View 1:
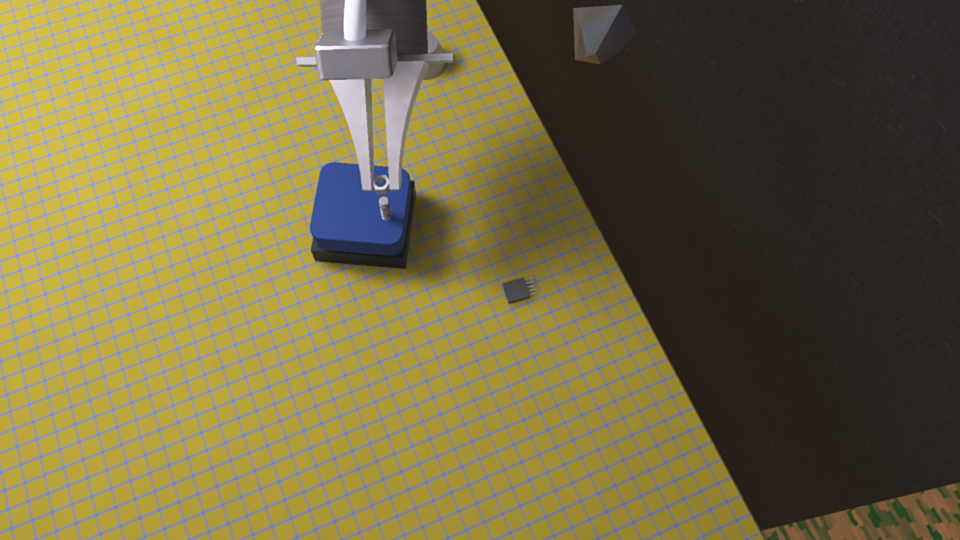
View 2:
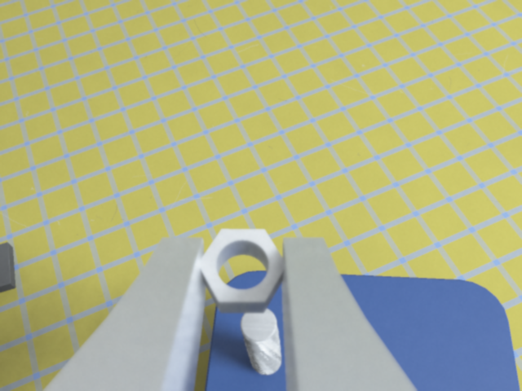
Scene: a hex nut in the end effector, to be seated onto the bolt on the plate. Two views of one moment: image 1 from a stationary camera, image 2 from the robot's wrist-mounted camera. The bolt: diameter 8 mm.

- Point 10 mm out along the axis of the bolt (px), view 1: (382, 194)
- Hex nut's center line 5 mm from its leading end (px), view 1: (381, 183)
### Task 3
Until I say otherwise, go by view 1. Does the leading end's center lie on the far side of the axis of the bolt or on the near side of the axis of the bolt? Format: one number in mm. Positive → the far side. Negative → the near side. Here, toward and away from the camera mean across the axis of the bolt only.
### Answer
-0.6
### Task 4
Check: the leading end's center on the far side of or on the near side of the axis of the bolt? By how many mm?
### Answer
Near side, 0.6 mm
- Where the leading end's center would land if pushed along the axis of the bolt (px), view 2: (253, 321)
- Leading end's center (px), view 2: (242, 278)
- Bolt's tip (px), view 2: (258, 323)
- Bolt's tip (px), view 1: (383, 200)
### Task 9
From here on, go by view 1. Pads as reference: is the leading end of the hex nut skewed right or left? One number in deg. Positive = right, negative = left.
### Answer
1
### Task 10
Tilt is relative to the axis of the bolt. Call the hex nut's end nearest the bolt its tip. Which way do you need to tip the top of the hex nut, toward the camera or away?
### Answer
toward
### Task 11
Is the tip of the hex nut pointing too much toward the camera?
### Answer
Yes
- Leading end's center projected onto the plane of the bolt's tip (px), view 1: (384, 201)
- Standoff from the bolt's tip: 23.2 mm
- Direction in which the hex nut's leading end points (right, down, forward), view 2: [-0.02, 0.47, 0.88]
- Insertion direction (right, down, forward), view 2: [0.07, 0.53, 0.84]
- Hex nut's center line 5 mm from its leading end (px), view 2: (242, 268)
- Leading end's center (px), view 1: (382, 187)
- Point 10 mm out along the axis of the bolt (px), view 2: (254, 306)
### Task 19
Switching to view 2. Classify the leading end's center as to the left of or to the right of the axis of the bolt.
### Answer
Left
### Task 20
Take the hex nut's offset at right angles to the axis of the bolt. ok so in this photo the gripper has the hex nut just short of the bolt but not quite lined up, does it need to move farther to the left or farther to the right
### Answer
farther to the right
